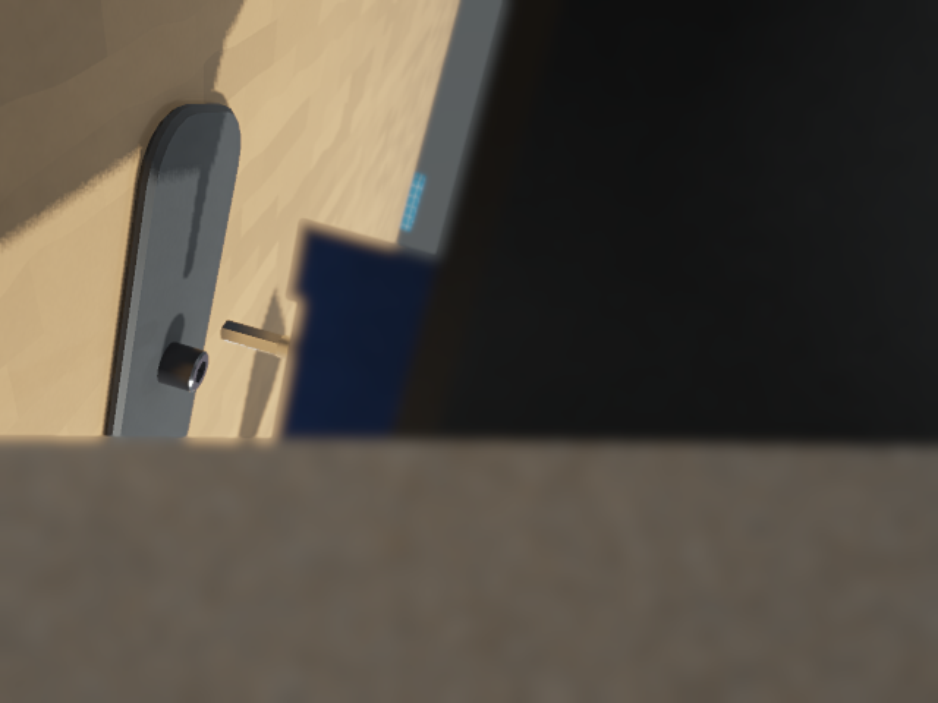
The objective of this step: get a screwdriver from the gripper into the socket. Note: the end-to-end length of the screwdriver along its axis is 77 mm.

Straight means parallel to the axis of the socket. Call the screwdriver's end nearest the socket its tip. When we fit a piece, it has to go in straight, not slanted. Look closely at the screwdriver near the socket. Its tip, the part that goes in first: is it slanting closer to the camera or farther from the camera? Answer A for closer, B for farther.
B

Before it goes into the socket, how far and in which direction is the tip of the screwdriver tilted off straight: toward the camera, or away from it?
11° away from the camera

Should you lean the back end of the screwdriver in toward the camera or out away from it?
away

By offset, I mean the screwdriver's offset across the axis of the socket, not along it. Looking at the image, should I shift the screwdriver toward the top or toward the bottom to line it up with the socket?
Shift it toward the bottom of the image.

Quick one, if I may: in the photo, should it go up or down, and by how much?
Down, 7.9 mm

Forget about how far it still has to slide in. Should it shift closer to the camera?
No
